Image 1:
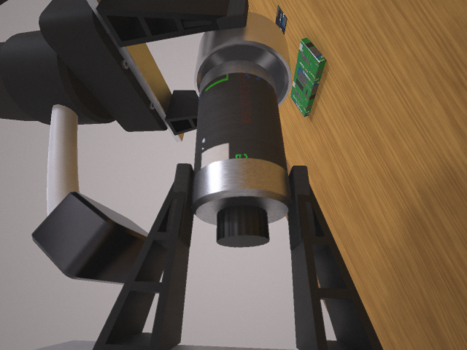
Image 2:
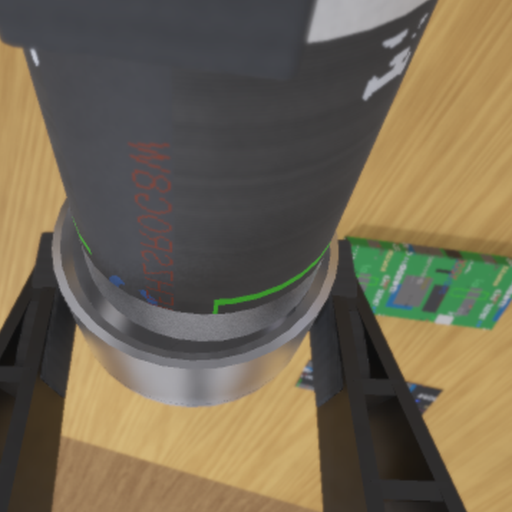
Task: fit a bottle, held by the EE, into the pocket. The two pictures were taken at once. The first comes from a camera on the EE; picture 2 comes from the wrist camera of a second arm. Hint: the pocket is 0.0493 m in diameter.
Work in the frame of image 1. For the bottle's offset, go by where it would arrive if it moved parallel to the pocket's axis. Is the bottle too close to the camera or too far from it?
Too far

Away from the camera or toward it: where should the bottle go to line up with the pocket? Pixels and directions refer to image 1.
Toward it

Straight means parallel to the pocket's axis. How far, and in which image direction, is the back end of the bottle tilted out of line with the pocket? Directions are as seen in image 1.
3° to the right

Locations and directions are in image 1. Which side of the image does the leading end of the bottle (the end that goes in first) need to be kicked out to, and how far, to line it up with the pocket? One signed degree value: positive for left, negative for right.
-3°

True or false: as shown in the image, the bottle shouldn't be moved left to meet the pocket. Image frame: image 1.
True

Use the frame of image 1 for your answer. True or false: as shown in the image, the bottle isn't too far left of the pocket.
False

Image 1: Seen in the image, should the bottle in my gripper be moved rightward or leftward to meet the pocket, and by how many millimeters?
Rightward, 3 mm
